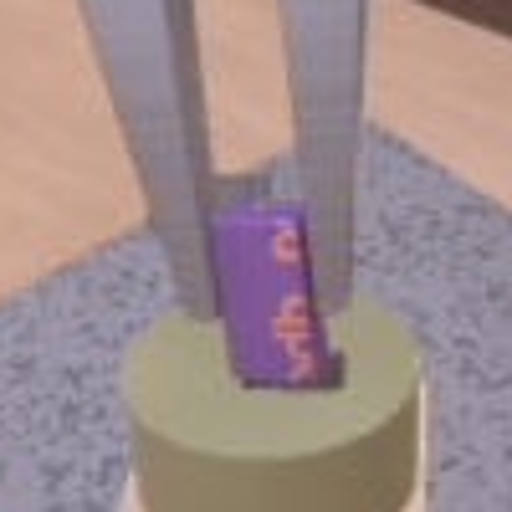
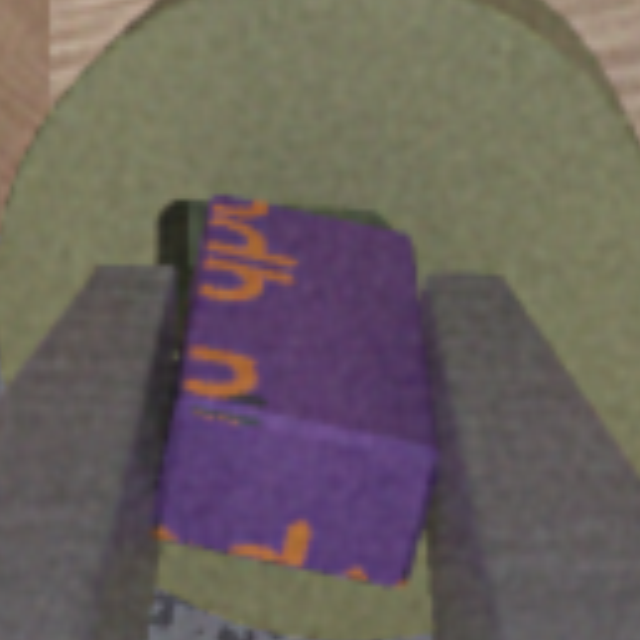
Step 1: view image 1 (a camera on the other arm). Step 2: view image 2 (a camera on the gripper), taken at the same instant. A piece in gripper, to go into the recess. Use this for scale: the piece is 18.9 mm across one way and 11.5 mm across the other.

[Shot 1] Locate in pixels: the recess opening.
[294, 369]
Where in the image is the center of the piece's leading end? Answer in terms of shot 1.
[280, 369]
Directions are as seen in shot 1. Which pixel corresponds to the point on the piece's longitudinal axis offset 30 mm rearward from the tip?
[263, 240]
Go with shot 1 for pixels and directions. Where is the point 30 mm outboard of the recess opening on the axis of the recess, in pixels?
[287, 248]
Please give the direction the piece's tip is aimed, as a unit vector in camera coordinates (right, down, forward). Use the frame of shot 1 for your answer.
[0.09, 0.87, 0.49]
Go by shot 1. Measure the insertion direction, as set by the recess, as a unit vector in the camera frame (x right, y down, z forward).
[0.02, 0.81, 0.58]
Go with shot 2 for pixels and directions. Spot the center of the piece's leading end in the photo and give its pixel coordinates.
[299, 267]
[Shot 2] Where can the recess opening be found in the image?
[272, 282]
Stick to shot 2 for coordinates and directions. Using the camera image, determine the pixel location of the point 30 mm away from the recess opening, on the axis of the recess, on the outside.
[232, 422]
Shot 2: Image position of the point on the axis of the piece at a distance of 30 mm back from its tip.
[295, 448]
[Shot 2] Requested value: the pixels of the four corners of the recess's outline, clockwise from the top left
[156, 198], [394, 211], [389, 365], [154, 351]
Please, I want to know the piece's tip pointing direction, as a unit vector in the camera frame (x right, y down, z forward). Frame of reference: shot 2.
[0.02, -0.25, 0.97]
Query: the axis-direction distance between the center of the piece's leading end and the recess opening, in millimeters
1.4 mm
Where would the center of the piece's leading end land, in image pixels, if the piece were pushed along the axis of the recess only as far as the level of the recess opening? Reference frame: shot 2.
[300, 262]
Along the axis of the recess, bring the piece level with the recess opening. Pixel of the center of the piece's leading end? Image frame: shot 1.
[281, 375]
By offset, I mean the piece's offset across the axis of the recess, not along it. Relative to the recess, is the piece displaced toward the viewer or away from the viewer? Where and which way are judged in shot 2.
Toward the viewer
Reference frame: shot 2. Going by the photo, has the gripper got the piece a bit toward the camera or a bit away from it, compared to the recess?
A bit toward the camera, 2.6 mm.
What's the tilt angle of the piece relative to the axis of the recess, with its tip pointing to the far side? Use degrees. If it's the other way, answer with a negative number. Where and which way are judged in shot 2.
-5
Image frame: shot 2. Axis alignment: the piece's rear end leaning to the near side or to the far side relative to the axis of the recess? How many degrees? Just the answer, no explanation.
Far side, 5°
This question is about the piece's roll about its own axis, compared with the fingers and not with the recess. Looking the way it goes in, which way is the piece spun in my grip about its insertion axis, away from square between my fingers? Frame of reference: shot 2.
Clockwise
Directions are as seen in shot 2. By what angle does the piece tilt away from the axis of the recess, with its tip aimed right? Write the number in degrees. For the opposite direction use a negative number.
-6
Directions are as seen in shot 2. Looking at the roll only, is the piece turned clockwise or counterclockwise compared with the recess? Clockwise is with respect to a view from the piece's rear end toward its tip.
Clockwise
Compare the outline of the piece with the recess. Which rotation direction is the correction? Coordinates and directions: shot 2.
Counterclockwise
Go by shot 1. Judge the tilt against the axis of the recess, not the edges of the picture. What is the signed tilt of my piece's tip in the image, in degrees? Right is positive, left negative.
4°
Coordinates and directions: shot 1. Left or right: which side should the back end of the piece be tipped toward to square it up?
Right
